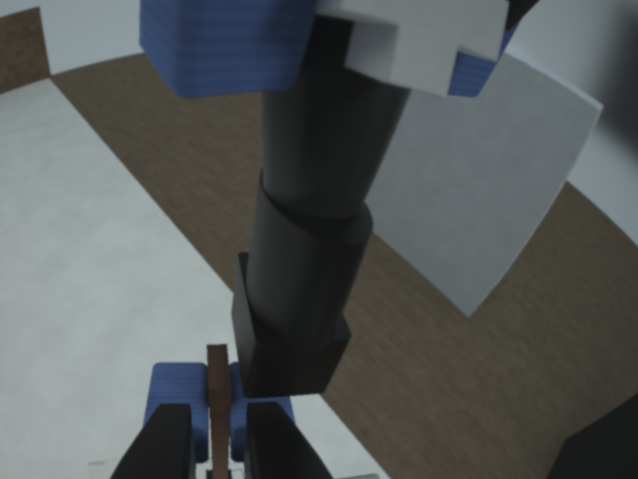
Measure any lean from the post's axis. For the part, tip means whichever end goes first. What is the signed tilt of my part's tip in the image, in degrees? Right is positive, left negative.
-4°
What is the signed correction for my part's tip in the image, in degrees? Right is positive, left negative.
4°
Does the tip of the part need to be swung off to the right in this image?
Yes.
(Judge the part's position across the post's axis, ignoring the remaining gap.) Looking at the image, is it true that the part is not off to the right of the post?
No
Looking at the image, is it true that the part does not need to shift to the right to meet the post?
Yes
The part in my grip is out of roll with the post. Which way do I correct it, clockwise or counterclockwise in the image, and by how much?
Clockwise, by 2°.
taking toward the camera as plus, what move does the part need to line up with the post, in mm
+4 mm
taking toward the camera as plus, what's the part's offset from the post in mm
-4 mm
